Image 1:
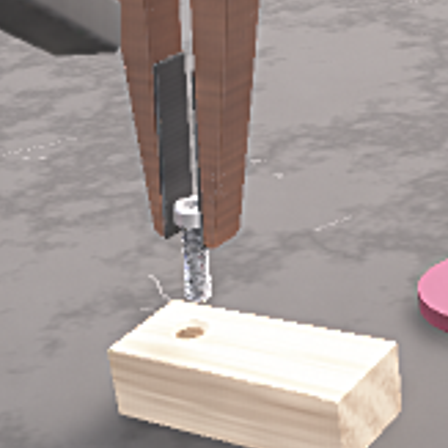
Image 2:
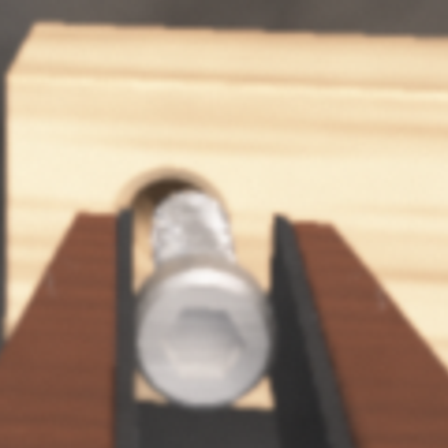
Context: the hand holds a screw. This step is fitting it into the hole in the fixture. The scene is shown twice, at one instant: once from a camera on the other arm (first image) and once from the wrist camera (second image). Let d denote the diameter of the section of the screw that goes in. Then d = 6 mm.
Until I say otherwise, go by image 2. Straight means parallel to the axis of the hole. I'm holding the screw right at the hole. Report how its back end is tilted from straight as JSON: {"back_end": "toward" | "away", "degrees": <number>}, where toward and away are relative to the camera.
{"back_end": "toward", "degrees": 2.5}
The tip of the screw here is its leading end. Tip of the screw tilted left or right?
Left
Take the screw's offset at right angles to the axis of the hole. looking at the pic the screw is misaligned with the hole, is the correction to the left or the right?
to the left
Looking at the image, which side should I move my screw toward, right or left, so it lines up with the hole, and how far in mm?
Left, 1.6 mm
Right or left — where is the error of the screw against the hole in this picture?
Right
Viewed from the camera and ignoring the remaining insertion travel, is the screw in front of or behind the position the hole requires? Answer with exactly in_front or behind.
in_front
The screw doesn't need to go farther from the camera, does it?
Yes, it does.
